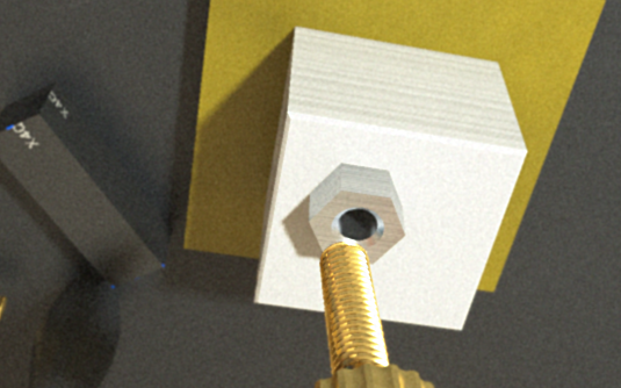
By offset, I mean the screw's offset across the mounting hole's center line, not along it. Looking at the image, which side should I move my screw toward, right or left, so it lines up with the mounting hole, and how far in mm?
Right, 2.6 mm

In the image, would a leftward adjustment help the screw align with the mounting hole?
No

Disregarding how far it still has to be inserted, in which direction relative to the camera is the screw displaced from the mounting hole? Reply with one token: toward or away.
toward

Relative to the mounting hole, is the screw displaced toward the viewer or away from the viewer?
Toward the viewer

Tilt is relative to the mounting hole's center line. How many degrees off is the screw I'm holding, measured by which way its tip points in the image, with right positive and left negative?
-5°

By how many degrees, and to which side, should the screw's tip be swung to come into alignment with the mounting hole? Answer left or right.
5 degrees, right

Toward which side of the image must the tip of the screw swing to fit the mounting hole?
Right
